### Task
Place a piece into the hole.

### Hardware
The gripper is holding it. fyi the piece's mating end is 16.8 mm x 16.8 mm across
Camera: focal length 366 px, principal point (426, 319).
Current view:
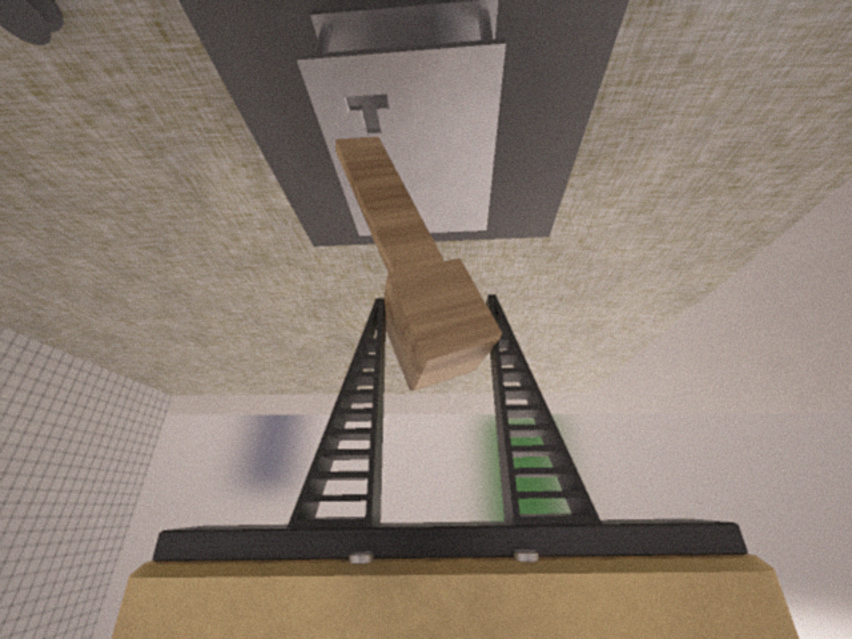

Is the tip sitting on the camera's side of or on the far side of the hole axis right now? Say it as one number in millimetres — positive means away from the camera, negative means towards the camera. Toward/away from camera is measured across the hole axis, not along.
-2

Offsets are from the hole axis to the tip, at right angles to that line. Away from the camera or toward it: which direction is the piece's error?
Toward the camera.

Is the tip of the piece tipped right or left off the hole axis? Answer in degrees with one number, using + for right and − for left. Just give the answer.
-22

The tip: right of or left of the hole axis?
left

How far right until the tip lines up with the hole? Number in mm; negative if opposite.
3

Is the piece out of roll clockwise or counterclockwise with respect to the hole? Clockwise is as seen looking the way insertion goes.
clockwise

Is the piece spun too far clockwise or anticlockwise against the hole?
clockwise

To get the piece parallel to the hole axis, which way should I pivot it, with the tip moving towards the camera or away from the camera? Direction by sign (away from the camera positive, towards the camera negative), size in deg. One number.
-6

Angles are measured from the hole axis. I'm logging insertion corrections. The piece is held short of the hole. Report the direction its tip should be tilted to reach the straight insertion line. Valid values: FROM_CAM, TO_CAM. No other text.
TO_CAM

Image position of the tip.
(356, 157)

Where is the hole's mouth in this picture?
(370, 116)

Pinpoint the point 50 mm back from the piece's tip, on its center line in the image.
(400, 250)

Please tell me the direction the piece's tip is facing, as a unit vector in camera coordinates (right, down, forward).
[-0.38, -0.82, 0.43]

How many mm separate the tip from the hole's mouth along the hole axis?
30 mm

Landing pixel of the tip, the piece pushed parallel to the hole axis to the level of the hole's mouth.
(363, 109)
